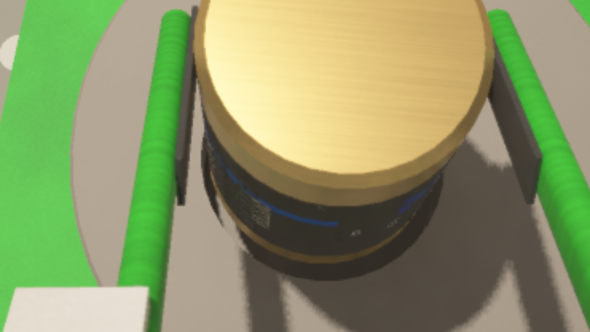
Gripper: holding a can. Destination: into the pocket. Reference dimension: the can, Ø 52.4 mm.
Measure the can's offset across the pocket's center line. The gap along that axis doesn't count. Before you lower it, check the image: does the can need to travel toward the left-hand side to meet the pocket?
No

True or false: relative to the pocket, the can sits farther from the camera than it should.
False

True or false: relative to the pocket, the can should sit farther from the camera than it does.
True

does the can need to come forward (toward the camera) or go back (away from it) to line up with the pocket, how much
back, 0.7 mm
